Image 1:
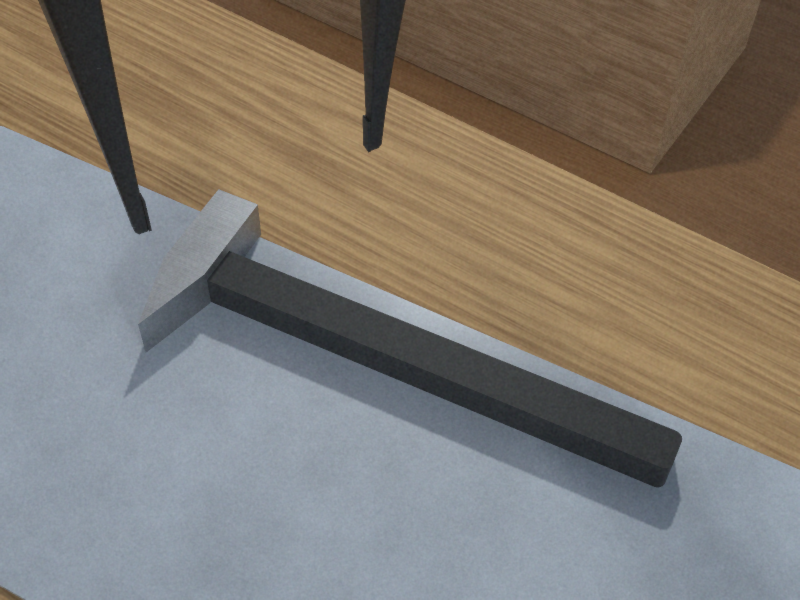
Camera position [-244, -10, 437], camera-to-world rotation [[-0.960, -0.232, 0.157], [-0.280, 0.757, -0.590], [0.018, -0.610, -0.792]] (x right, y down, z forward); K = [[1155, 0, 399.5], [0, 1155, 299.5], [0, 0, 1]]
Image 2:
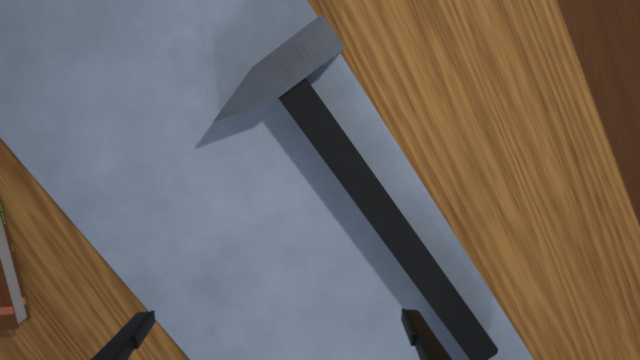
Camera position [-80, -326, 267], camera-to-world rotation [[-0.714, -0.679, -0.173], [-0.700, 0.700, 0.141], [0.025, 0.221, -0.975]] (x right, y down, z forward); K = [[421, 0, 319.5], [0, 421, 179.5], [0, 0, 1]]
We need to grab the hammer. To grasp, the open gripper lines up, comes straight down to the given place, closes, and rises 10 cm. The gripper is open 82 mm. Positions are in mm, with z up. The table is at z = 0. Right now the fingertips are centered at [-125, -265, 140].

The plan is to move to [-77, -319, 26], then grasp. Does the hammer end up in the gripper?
No.

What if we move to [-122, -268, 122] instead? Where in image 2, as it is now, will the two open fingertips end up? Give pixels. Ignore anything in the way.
[170, 281] and [390, 280]
